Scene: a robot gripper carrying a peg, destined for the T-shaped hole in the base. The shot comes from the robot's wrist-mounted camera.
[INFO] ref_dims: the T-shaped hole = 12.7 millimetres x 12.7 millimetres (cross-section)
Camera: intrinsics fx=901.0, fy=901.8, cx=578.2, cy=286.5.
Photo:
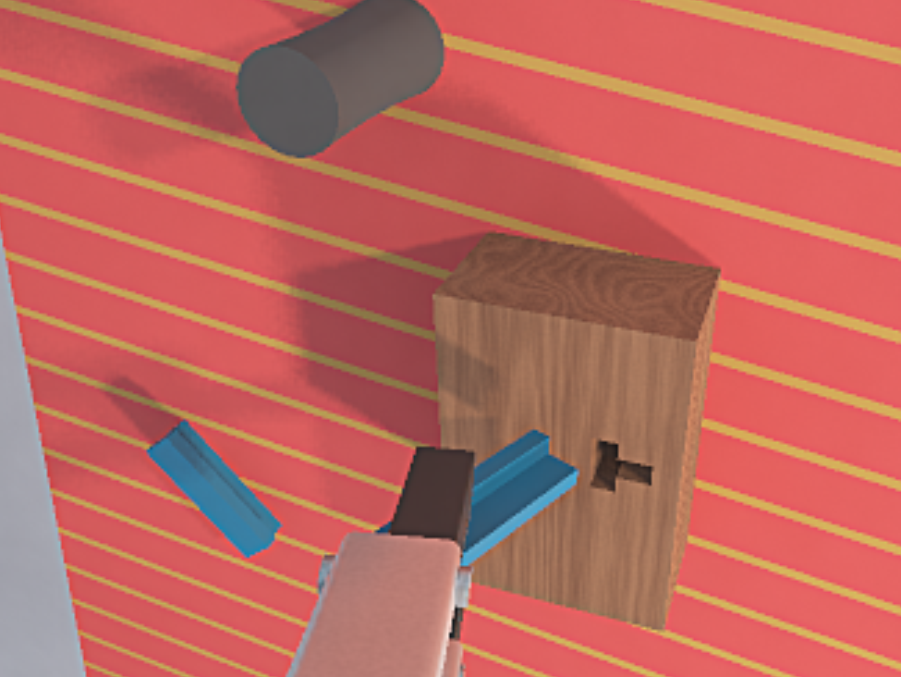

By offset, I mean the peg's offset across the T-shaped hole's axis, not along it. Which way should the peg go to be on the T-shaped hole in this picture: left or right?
right
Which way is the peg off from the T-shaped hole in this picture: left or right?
left
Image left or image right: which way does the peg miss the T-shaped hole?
Image left
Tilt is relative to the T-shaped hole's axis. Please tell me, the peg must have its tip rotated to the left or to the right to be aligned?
To the left.
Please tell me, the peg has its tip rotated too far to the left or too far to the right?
Too far to the right.
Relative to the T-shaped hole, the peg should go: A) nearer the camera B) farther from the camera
B
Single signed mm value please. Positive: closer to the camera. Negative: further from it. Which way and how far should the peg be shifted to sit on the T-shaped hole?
-2.1
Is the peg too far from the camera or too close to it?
Too close to the camera, by 2.1 mm.
